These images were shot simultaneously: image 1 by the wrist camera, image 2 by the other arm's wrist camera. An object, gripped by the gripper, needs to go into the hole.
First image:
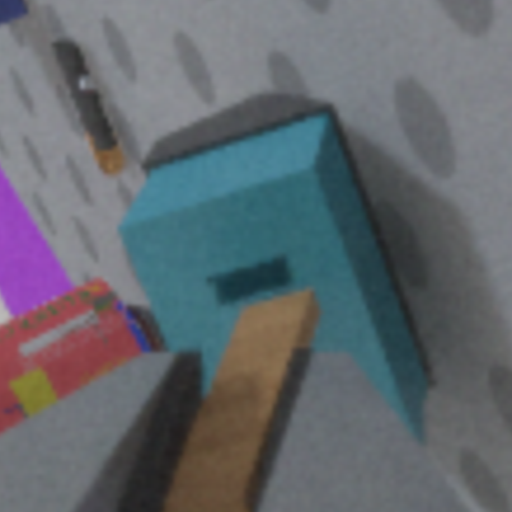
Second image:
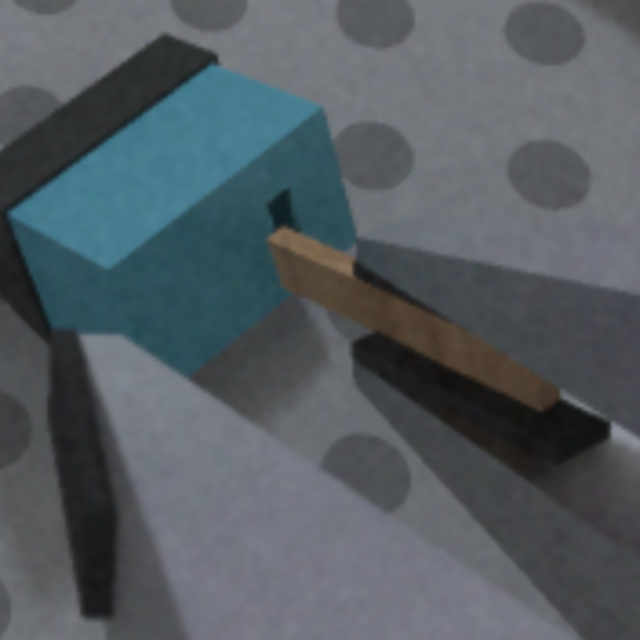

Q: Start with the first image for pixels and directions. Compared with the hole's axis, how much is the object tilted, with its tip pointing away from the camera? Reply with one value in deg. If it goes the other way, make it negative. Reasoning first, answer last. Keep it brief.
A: If it were straight, the object would be seen about 23° from end-on
It's seen about 26° from end-on
Its tail end leans 26 - 23 = 3° away from the camera, so its tip points towards the camera
So: -3

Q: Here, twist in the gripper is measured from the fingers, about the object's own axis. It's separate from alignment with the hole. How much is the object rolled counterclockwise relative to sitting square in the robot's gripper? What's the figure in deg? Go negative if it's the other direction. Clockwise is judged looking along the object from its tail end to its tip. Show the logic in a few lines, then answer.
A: Across its tip, its midline runs from (248, 319) to (316, 299)
Square in the fingers, that would run from (245, 309) to (319, 310)
So it's rolled about 18° counterclockwise
So: 18

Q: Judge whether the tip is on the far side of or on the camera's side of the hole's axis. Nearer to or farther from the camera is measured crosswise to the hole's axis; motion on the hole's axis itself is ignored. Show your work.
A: The first image: tip at (282, 309), hole at (252, 282)
The second image: tip at (283, 257), hole at (285, 222)
Let g be the gap along the axis, d the offset away from the first image's camera, and s the offset to the right in the first image
s ≈ 4.3 mm
In the first image it looks 2.0 mm out along the axis: 0.38 g + 0.92 d - 0.03 s = 2.0
In the second image it looks 1.8 mm out along the axis: 0.76 g - 0.63 d + 0.19 s = 1.8
Solving: g = 2.4 mm, d = 1.3 mm
So: far side
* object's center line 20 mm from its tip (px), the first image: (253, 389)
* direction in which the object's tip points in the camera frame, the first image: [0.05, -0.40, 0.91]
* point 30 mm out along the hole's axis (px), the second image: (451, 299)
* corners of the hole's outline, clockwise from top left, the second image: (268, 204), (287, 190), (301, 240), (283, 254)
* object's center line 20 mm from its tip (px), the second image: (385, 304)
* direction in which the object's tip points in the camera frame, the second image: [-0.49, -0.30, 0.82]
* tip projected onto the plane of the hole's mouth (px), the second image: (271, 251)
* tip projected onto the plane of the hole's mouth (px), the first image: (284, 302)

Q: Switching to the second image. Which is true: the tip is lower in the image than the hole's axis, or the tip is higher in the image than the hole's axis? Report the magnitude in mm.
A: 4.5 mm lower

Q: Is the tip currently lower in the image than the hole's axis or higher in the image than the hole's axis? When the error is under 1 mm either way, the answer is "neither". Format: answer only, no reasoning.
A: lower

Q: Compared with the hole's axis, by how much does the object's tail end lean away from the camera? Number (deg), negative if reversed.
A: -4
